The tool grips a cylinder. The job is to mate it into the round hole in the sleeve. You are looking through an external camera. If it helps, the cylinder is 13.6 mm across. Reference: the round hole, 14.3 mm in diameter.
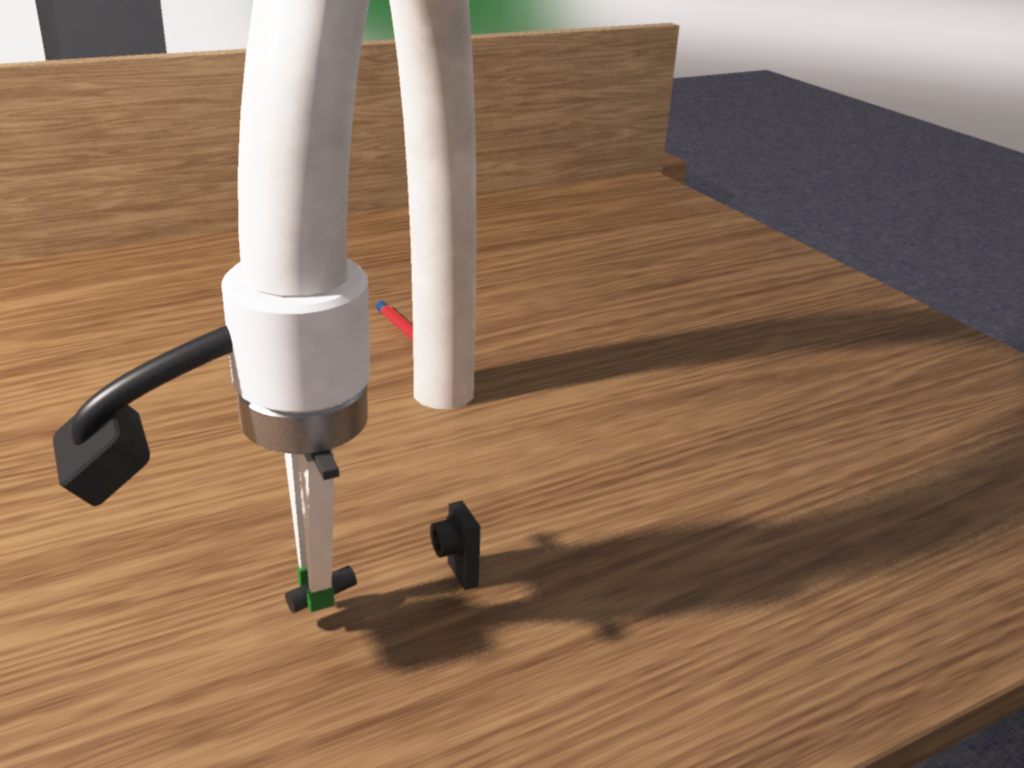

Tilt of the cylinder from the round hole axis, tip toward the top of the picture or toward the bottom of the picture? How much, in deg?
Up, 9°
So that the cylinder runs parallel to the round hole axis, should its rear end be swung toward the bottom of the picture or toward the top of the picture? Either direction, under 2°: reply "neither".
Up
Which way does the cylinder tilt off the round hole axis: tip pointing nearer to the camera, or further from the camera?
Further
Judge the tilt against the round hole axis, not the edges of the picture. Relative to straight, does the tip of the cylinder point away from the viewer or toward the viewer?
away
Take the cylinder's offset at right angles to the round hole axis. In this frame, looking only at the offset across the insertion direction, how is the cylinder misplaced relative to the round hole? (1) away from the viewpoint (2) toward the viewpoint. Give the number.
1
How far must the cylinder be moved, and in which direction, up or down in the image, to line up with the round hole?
7.9 mm up
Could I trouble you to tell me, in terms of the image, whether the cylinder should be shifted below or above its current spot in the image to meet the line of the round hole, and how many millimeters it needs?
Above, 7.9 mm
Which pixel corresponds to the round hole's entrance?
(436, 540)
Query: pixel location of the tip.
(351, 575)
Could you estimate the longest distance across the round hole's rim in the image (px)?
22 px
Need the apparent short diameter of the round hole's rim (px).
6 px
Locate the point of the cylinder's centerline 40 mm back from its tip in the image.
(293, 601)
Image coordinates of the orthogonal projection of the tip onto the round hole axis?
(351, 562)
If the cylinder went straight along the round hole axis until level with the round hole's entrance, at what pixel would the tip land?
(436, 553)
